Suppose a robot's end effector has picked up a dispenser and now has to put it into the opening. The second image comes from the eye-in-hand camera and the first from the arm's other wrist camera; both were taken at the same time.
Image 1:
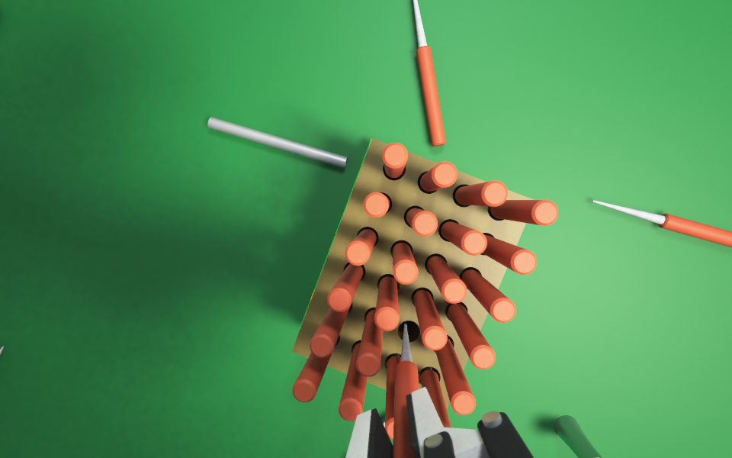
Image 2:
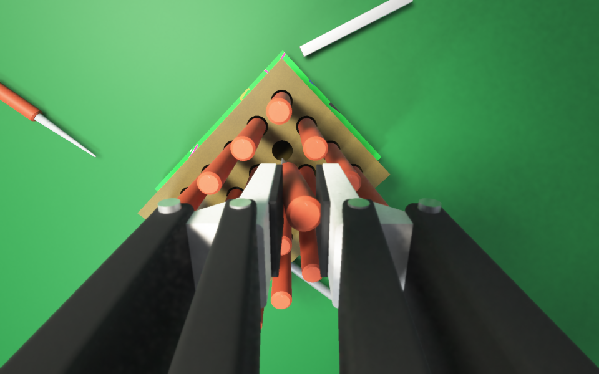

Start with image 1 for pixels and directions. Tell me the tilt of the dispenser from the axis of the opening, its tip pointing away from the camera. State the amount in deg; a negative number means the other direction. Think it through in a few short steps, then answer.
Tip at [405, 324]
50 mm back along its center line: [406, 374]
If it were straight, that would be at [409, 361]
The difference has a component of 13.1 px farther from the camera
At about 2.27 px/mm, that's 13.1 / 2.27 = 5.8 mm
Its rear end leans asin(5.8 / 50) = 7° that way, so its tip points closer to the camera
Answer: -7

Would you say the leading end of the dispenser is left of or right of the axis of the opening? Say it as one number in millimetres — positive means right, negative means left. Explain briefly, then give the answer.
Tip at [405, 324], opening at [408, 331]
Gap along the axis ≈ 1.7 mm
Pushed straight in, it lands at [405, 323]
Its miss has a component of 2.7 px left
Scale that way ≈ 1.8 px/mm
Offset = 2.7 / 1.8 = 1.5 mm
Answer: -1.5

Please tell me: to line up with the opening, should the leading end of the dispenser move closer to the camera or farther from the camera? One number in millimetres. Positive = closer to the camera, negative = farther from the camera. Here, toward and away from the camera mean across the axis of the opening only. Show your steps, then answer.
Tip at [405, 324], opening at [408, 331]
Gap along the axis ≈ 1.7 mm
Pushed straight in, it lands at [405, 323]
Its miss has a component of 7.9 px closer to the camera
Scale that way ≈ 1.76 px/mm
Offset = 7.9 / 1.76 = 4.5 mm
Answer: -4.5
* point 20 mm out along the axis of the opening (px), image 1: [410, 344]
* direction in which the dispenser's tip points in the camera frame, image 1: [0.09, -0.19, 0.98]
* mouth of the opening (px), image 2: [282, 150]
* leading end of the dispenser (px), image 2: [282, 159]
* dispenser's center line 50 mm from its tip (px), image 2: [288, 173]
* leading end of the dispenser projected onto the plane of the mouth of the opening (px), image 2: [282, 158]
